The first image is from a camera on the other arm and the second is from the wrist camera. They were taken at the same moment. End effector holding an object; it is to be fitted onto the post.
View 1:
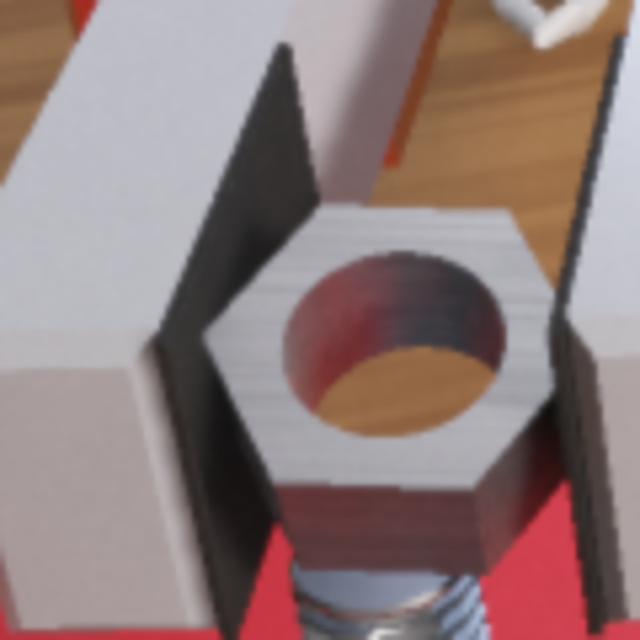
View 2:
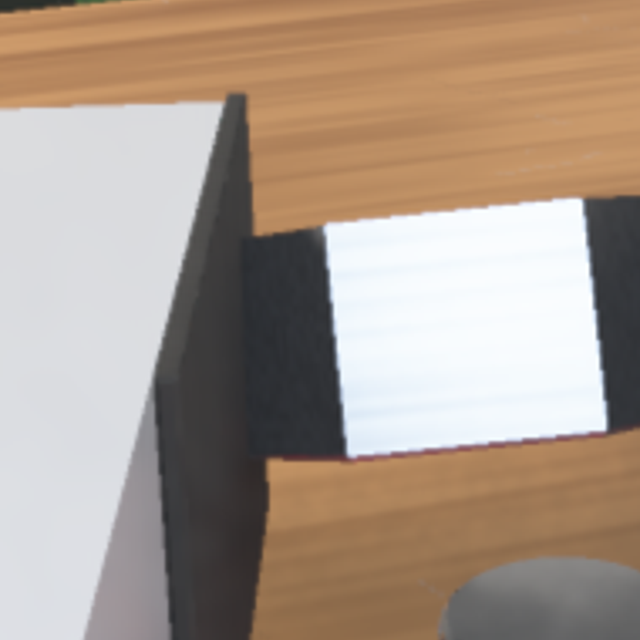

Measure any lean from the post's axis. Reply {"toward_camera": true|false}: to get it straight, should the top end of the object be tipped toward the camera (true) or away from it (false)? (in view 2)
{"toward_camera": true}
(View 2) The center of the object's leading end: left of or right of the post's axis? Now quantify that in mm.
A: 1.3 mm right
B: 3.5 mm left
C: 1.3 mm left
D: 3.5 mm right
B
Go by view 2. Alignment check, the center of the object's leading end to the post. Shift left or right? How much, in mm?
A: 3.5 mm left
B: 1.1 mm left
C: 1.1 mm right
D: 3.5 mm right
D
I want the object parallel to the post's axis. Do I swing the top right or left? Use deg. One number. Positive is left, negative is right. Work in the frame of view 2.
-5
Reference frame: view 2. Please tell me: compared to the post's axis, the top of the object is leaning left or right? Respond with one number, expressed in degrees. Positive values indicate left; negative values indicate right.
5
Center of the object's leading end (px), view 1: [415, 436]
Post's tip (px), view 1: [380, 552]
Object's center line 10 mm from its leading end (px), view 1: [394, 344]
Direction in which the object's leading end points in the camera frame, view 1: [0.00, 0.56, 0.83]
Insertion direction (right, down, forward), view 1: [0.06, 0.83, 0.56]
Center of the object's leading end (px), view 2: [481, 436]
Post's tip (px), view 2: [561, 611]
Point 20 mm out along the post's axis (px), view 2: [552, 212]
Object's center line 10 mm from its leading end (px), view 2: [459, 220]
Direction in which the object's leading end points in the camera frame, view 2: [0.10, 0.99, -0.11]
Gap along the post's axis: 9.0 mm
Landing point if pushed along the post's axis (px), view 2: [487, 611]
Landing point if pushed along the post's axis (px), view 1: [435, 553]
